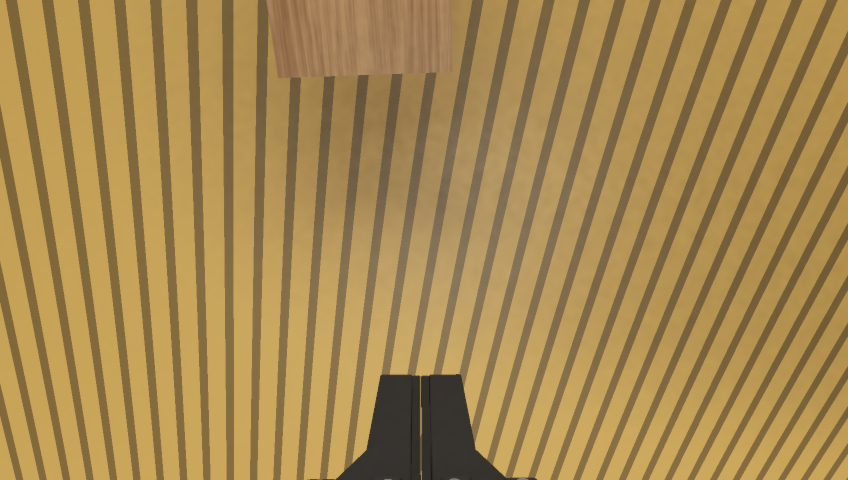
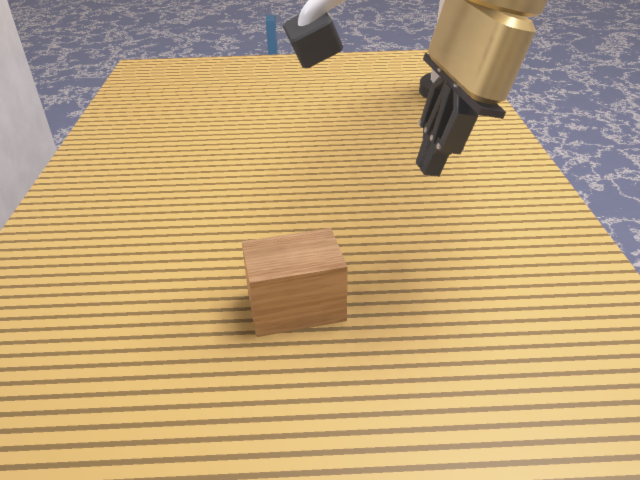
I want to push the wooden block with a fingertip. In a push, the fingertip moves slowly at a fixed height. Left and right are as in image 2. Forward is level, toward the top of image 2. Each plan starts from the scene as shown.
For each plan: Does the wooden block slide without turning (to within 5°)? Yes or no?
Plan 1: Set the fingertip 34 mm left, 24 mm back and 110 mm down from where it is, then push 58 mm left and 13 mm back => Yes
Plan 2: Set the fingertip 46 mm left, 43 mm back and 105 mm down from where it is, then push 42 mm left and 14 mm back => No
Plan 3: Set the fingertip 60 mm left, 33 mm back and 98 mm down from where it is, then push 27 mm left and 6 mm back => Yes
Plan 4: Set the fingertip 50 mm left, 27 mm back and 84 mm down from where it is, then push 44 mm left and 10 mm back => Yes
